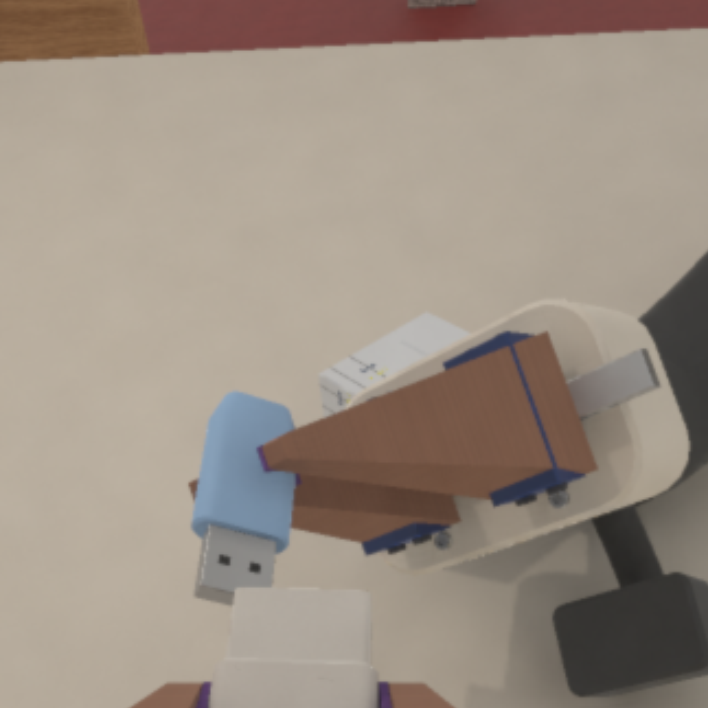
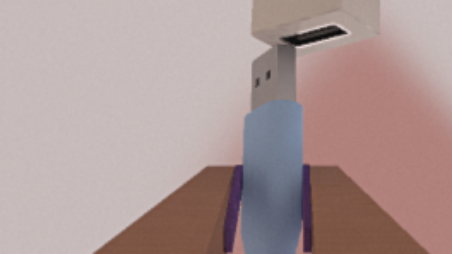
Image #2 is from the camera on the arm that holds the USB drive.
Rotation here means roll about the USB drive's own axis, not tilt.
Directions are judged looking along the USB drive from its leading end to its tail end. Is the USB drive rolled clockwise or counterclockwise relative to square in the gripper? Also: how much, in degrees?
27° counterclockwise
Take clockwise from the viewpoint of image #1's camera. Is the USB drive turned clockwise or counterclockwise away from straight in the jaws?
counterclockwise
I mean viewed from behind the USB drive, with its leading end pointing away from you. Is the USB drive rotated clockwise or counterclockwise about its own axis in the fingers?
clockwise
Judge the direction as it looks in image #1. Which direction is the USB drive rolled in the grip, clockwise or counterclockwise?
counterclockwise
